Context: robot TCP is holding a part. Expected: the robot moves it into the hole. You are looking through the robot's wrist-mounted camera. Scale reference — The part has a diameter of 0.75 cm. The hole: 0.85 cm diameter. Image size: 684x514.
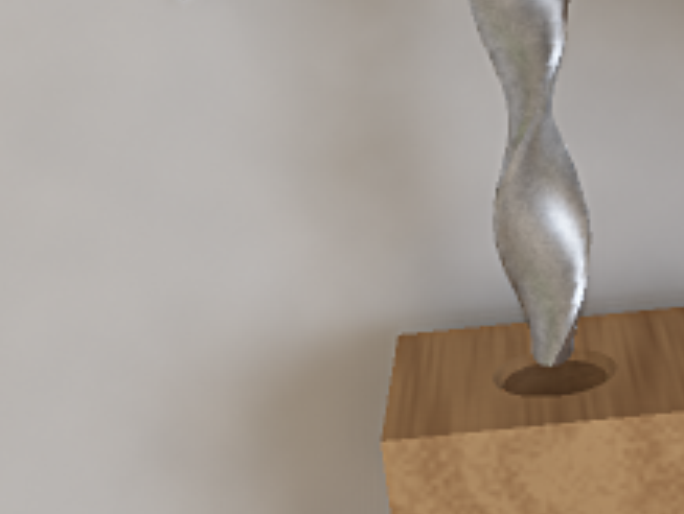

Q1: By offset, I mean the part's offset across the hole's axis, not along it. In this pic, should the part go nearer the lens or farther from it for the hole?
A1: Farther

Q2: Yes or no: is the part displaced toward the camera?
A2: Yes
